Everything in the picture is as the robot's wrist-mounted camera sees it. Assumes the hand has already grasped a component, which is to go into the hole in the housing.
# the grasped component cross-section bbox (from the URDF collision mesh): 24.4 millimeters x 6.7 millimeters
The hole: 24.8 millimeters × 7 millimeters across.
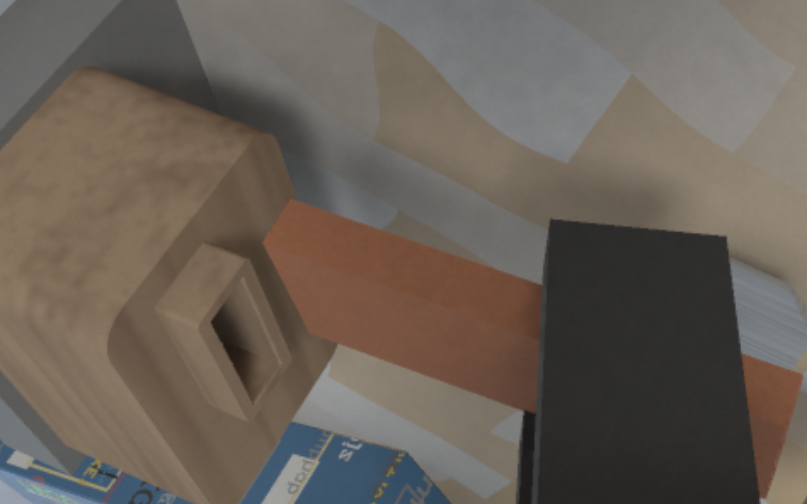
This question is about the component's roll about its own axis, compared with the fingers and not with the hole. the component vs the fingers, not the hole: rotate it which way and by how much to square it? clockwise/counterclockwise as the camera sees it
clockwise, 20.7°
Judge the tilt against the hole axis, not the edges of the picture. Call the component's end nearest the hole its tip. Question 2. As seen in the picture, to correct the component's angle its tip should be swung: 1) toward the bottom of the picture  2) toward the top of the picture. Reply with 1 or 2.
2
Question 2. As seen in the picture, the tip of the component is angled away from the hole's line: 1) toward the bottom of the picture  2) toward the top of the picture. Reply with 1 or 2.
1
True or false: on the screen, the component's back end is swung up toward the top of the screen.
True
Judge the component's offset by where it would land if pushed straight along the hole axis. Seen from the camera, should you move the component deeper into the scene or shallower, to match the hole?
Deeper
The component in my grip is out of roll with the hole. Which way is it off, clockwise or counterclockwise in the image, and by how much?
Counterclockwise, by 3.3°.
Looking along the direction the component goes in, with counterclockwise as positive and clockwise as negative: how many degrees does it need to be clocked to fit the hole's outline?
-3.3°
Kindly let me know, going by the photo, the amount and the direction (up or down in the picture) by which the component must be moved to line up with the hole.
Down, 11.8 mm
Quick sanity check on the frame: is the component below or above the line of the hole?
Above
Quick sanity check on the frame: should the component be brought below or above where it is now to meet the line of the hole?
Below
